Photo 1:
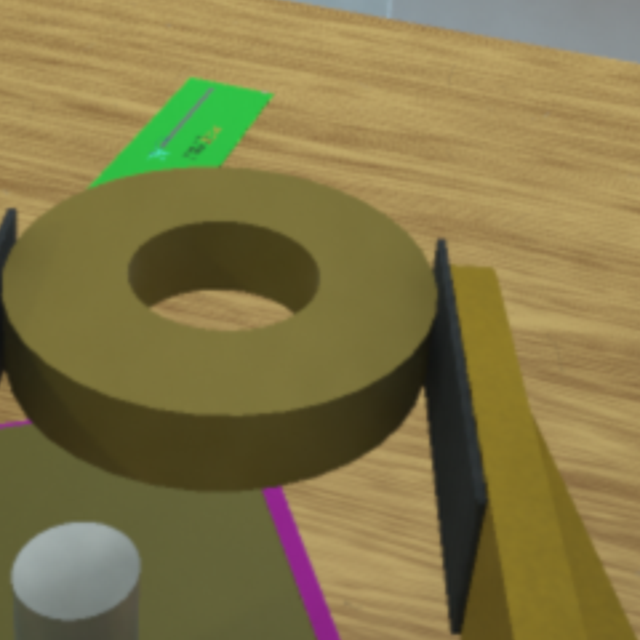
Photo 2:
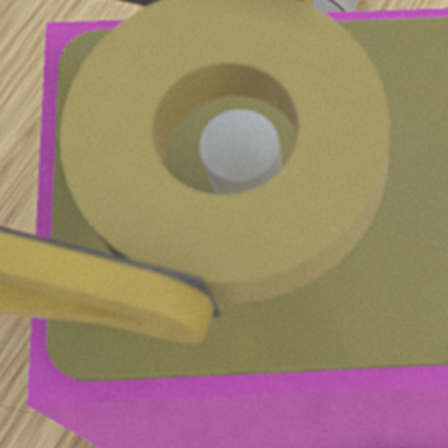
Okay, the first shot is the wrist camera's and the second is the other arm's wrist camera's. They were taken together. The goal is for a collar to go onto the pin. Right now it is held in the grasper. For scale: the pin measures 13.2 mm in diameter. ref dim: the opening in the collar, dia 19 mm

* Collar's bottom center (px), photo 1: x=220, y=343
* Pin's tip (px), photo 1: x=76, y=568
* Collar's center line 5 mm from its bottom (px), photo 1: x=223, y=303
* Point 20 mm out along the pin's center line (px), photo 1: x=75, y=422
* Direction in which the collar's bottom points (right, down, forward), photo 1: [-0.10, 0.89, 0.45]
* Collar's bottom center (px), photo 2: x=234, y=157
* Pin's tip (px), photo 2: x=239, y=144
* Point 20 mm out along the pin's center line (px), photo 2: x=222, y=83
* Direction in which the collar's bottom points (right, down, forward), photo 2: [-0.01, 0.28, 0.96]
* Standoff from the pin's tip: 25.6 mm
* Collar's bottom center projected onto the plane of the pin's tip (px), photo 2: x=253, y=226
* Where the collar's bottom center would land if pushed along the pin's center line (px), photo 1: x=209, y=528
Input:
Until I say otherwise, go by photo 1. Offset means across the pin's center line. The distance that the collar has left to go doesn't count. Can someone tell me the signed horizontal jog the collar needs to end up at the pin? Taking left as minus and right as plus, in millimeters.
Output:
-14.1 mm
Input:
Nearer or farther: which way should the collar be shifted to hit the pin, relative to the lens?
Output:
Nearer
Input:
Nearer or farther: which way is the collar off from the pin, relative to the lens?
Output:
Farther
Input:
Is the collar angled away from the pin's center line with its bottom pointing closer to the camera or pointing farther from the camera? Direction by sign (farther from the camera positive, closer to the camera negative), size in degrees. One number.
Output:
0
